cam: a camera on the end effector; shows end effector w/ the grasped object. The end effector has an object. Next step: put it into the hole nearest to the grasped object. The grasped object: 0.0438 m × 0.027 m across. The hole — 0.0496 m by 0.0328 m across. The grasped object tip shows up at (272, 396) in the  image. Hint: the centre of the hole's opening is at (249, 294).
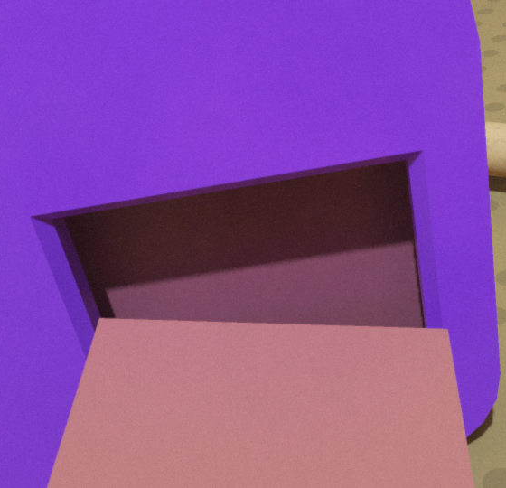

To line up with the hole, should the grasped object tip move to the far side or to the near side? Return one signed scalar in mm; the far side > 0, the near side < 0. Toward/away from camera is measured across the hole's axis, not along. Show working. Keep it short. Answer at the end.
Tip at (272, 396), hole at (249, 294)
Gap along the axis ≈ 13.5 mm
Pushed straight in, it lands at (272, 334)
Its miss has a component of 39.1 px to the far side
Scale that way ≈ 5.46 px/mm
Offset = 39.1 / 5.46 = 7.2 mm
Answer: -7.2
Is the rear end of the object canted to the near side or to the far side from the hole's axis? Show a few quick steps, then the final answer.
Tip at (272, 396)
10 mm back along its center line: (268, 456)
If it were straight, that would be at (272, 451)
The difference has a component of 5.2 px to the far side
At about 5.68 px/mm, that's 5.2 / 5.68 = 0.9 mm
Its rear end leans asin(0.9 / 10) = 5° that way, so its tip points to the near side
Answer: far side
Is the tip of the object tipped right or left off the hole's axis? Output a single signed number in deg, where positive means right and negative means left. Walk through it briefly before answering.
Tip at (272, 396)
10 mm back along its center line: (268, 456)
If it were straight, that would be at (272, 451)
The difference has a component of 3.6 px left
At about 7.96 px/mm, that's 3.6 / 7.96 = 0.5 mm
Its rear end leans asin(0.5 / 10) = 3° that way, so its tip points right
Answer: +3
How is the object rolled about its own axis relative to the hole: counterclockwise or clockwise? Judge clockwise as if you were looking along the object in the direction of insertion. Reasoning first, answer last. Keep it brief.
Across its tip, its midline runs from (112, 391) to (435, 402)
Matched to the hole, that would run from (118, 411) to (435, 380)
So it's rolled about 11° clockwise
Answer: clockwise
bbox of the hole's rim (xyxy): [48, 166, 431, 401]
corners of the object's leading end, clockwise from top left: (99, 317), (447, 328), (424, 465), (122, 454)
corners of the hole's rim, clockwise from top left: (48, 226), (409, 166), (431, 356), (116, 401)
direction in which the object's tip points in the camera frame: [0.05, -0.61, 0.79]
